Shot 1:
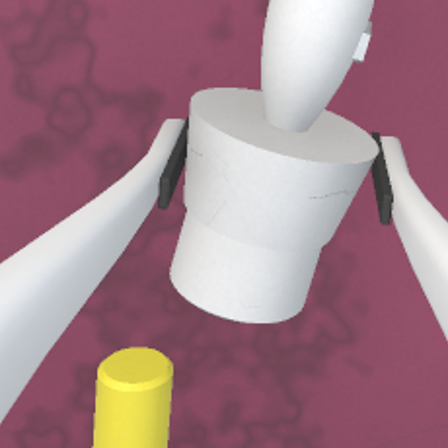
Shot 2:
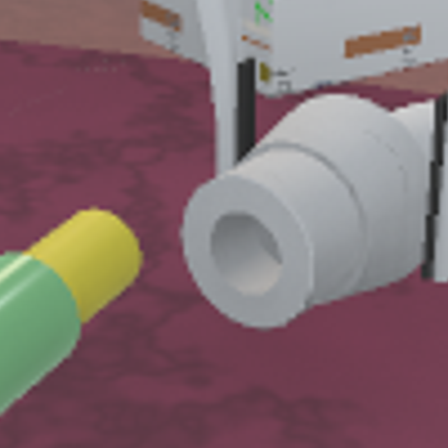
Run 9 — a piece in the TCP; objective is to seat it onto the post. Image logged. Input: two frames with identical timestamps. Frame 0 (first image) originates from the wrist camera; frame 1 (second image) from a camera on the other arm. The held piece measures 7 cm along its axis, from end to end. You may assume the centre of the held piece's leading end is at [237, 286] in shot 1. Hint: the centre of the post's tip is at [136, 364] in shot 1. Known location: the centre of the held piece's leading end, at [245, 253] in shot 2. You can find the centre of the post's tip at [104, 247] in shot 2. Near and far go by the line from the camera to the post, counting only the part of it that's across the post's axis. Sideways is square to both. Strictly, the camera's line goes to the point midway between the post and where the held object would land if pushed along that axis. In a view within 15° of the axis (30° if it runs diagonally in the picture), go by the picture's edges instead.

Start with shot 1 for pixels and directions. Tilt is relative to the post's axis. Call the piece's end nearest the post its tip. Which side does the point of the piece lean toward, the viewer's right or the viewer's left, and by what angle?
The viewer's left, 11°
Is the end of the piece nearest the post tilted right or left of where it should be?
left
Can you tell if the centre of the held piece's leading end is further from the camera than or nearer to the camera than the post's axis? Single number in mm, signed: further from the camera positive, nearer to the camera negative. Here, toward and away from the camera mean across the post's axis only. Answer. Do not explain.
2
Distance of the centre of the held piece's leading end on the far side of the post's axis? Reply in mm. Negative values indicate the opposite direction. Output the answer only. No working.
2
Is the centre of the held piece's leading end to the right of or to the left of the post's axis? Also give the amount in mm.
16 mm right
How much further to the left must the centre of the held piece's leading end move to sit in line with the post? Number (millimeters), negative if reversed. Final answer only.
16
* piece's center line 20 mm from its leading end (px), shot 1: [270, 176]
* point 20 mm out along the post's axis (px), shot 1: [143, 252]
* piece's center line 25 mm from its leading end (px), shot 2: [336, 200]
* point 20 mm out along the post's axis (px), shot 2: [169, 196]
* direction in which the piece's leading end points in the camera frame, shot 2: [-0.73, 0.38, -0.56]
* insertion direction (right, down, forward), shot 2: [-0.60, 0.44, -0.67]
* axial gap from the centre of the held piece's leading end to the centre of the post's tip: 14 mm
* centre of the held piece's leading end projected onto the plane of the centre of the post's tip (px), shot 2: [204, 292]
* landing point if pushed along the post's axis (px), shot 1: [231, 359]
